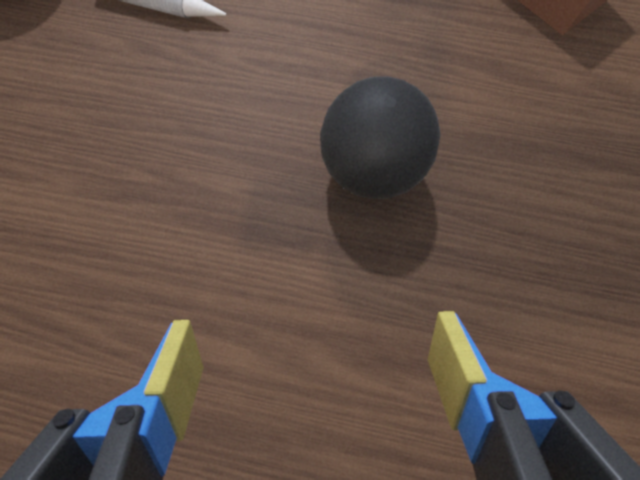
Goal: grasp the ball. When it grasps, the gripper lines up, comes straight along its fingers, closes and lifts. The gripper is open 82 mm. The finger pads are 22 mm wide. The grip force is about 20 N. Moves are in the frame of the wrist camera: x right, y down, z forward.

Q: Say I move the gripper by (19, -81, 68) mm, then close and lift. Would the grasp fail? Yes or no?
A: Yes
